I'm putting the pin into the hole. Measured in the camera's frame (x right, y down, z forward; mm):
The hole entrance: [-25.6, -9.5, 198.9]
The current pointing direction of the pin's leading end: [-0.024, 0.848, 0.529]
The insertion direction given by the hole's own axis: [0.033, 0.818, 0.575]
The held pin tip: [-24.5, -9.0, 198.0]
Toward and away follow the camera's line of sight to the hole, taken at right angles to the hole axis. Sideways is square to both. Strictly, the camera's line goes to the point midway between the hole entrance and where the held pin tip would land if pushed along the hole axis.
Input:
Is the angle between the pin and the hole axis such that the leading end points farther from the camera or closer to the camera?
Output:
closer
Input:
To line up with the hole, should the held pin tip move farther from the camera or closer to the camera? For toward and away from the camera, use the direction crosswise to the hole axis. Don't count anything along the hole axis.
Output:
farther
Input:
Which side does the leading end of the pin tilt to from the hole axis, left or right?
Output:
left
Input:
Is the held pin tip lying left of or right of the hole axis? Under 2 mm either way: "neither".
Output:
neither
